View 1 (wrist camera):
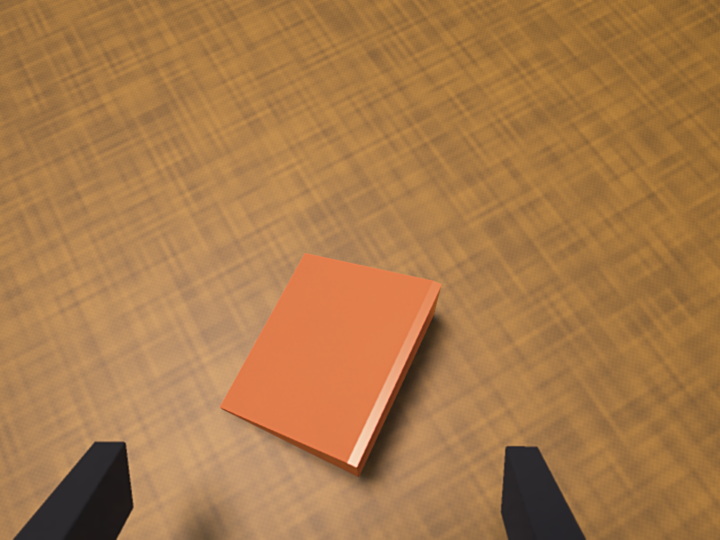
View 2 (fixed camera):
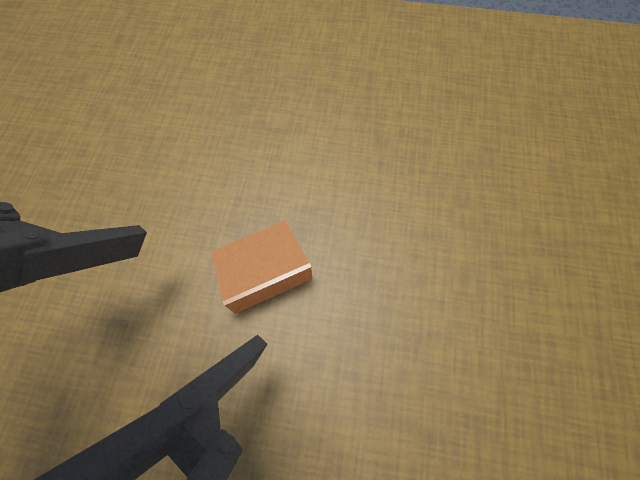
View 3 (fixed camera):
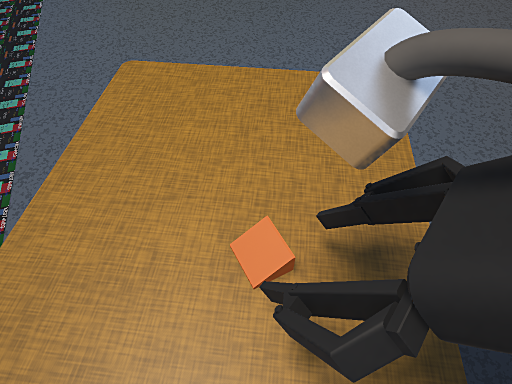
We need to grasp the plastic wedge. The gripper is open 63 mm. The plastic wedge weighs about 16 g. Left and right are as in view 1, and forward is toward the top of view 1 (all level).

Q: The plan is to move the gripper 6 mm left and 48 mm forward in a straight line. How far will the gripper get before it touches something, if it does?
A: All the way
